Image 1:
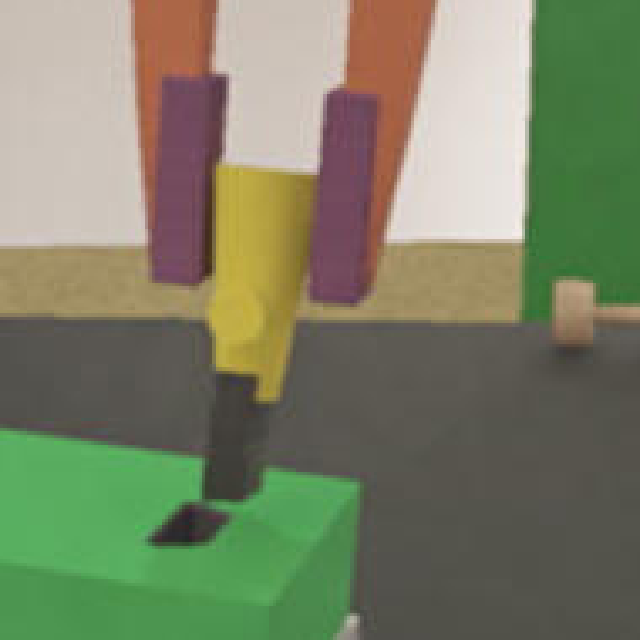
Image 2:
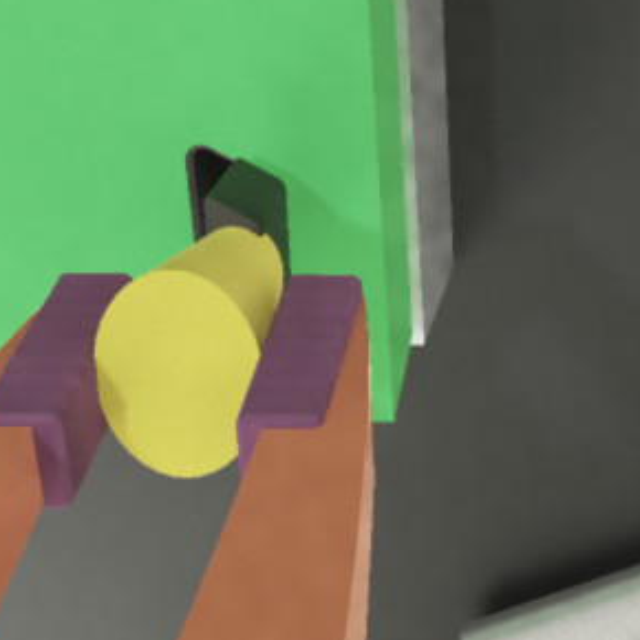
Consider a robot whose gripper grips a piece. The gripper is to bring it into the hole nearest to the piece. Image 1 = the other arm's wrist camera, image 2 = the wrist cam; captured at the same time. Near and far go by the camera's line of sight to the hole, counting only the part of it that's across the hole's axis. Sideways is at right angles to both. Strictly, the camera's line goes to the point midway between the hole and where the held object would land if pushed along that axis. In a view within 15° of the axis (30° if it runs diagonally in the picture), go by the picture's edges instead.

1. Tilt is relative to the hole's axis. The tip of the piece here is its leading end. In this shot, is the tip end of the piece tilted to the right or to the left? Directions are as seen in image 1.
It's tilted to the left.
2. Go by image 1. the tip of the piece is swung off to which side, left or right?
left
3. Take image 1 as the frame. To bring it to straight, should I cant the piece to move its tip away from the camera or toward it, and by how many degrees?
Tip away from the camera, 9°
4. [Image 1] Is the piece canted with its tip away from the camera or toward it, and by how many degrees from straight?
Tip toward the camera, 9°
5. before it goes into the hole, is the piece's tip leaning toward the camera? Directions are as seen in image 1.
yes
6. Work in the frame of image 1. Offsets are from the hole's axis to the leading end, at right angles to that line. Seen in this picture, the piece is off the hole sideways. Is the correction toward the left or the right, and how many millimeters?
Toward the left, 4.3 mm
